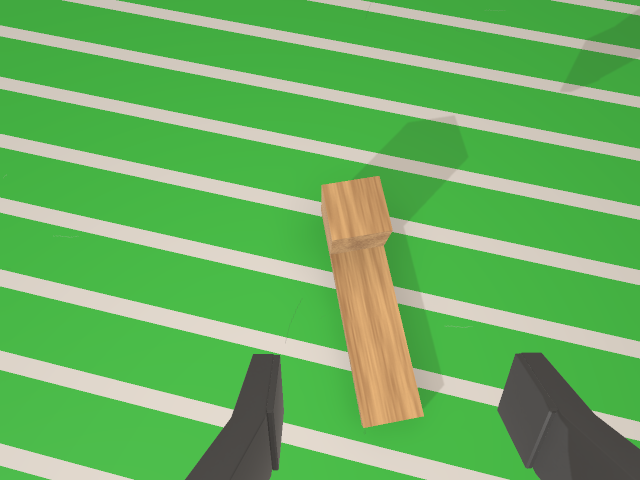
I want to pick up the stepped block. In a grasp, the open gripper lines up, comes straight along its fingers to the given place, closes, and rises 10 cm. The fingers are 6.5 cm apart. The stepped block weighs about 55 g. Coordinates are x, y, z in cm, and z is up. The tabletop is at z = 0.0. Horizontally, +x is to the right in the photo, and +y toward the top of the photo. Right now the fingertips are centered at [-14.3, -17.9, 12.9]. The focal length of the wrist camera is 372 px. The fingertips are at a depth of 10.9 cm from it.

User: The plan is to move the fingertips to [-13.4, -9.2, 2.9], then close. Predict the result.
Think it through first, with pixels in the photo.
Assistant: Open fingertips: [316, 220] and [421, 220]
Their height above the table: 2.9 cm
Way in: clear.
The fingers overlap it by 2.1 cm from their tips.
Width at the pads: 3.7 cm
Once gripped, the pads press on it head-on.
Weight: about 55 g
Center of mass: [361, 265]
The pads can hold that.
Answer: It's held firmly, and lifts cleanly.

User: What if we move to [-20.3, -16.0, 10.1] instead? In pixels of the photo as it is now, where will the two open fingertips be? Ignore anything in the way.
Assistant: [132, 324] and [304, 323]

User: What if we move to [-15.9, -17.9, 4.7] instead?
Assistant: [265, 372] and [394, 371]

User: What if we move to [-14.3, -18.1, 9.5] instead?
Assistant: [290, 383] and [462, 382]

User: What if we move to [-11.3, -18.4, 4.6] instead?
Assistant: [357, 381] and [486, 380]

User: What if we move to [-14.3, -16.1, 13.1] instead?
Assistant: [283, 319] and [499, 317]

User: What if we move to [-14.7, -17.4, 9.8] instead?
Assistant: [280, 362] and [453, 361]

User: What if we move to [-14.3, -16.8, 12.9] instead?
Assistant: [283, 345] and [499, 343]

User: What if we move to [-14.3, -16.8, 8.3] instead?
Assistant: [293, 347] and [448, 346]
